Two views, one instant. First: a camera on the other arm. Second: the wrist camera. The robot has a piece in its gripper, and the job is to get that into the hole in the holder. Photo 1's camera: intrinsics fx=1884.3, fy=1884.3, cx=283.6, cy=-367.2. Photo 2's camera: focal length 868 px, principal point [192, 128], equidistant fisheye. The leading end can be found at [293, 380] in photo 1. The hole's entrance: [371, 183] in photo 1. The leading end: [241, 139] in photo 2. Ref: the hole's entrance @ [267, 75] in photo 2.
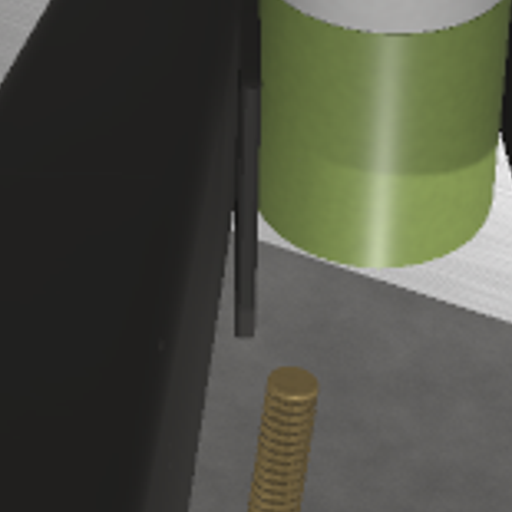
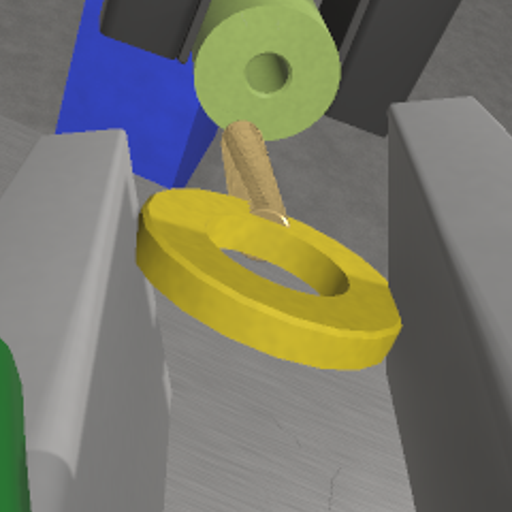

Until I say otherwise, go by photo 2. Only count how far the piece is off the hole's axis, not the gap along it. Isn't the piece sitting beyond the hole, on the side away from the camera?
No
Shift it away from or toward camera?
Away
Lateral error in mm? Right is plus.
-4 mm
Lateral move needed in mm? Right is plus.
4 mm
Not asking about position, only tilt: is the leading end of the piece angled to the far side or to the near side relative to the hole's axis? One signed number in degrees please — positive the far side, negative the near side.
+12.5
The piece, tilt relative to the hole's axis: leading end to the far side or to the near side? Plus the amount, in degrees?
12.5° to the far side
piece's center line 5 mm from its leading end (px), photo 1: [284, 440]
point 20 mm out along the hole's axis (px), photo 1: [357, 402]
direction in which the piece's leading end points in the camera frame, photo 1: [0.13, -0.97, -0.20]
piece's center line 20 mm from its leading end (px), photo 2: [257, 212]
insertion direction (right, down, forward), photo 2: [-0.03, -0.45, 0.89]
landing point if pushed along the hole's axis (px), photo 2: [228, 64]
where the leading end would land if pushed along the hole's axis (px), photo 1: [302, 178]
